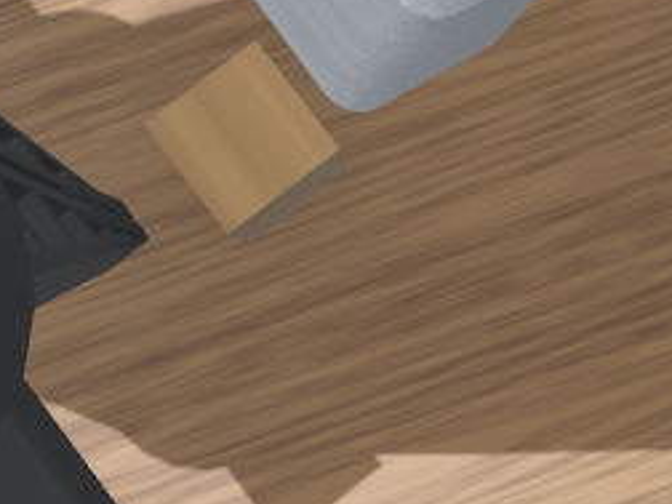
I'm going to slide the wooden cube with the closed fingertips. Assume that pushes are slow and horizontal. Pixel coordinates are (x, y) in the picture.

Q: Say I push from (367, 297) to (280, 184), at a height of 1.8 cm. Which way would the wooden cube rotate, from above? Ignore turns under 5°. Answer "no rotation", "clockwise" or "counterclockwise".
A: no rotation
